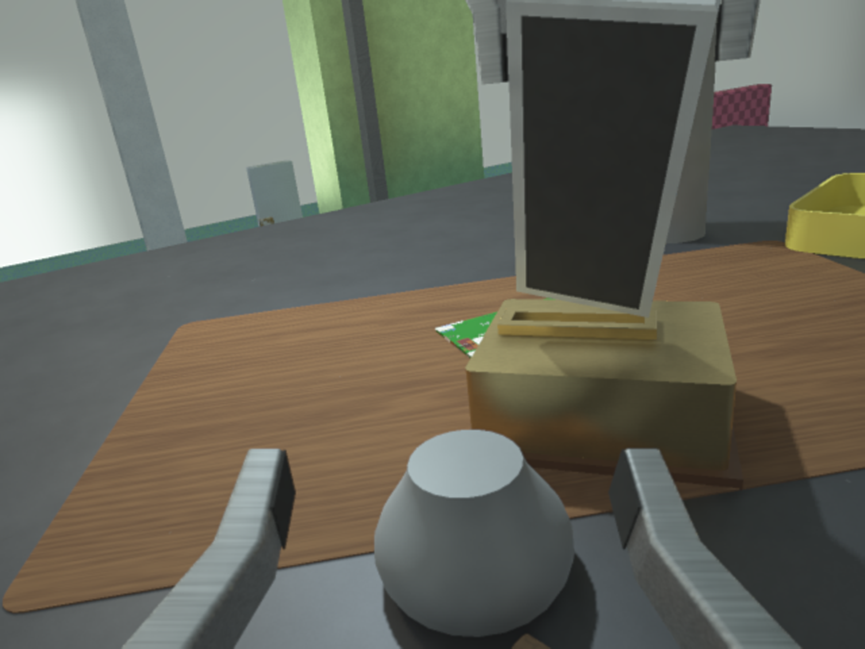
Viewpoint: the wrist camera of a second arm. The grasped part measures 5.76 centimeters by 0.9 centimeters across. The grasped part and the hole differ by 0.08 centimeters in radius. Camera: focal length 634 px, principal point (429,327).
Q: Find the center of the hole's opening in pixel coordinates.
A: (576,317)
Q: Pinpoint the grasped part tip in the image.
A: (582,298)
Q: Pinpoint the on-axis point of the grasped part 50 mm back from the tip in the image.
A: (590,213)
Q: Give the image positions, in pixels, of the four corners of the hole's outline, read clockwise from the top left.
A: (515,311), (644,314), (644,323), (510,320)
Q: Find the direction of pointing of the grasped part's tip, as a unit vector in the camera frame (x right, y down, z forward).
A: [0.13, 0.60, 0.79]
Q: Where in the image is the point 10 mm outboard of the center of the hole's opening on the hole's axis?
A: (576,297)
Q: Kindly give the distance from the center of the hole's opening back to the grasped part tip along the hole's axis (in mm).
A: 12 mm
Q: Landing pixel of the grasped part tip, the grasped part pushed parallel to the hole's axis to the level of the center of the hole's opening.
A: (583,323)
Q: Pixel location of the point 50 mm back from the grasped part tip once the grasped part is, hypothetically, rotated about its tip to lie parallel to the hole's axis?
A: (581,184)
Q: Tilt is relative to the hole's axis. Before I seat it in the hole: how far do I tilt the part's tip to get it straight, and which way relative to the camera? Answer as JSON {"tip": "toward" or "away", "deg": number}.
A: {"tip": "toward", "deg": 29}
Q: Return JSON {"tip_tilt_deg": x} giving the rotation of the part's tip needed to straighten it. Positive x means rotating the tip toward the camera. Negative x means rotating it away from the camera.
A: {"tip_tilt_deg": 29}
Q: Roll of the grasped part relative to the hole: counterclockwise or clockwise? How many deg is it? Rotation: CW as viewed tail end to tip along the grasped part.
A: Clockwise, 6°
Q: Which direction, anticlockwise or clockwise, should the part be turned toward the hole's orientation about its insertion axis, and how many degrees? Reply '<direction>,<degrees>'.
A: anticlockwise,6
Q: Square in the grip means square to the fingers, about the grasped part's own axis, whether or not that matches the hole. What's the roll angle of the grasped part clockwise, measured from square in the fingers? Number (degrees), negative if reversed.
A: 0
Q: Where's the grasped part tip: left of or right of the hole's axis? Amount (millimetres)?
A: Right, 3 mm
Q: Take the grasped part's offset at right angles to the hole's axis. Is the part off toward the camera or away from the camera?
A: toward the camera
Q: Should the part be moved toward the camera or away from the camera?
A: away from the camera
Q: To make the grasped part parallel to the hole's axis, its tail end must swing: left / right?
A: Left
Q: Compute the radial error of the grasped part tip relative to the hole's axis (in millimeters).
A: 8 mm
